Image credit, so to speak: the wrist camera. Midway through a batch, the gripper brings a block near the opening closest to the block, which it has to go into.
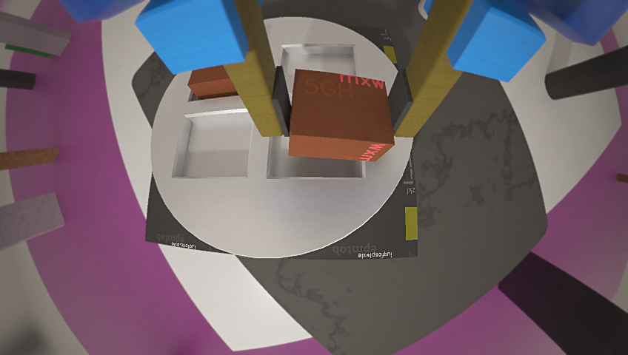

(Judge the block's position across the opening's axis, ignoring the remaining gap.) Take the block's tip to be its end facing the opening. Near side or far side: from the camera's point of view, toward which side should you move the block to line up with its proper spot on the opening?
Near side
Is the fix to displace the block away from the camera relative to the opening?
No
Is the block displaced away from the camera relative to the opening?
Yes
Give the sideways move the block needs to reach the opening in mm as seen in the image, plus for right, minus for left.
-8.8 mm
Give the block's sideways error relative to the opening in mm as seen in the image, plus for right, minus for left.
+8.8 mm
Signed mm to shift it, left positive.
8.8 mm
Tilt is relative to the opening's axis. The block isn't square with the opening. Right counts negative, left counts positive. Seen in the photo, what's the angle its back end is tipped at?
-11.0°
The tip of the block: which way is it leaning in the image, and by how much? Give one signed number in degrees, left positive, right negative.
11.0°
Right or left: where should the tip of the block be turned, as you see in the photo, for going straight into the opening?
right
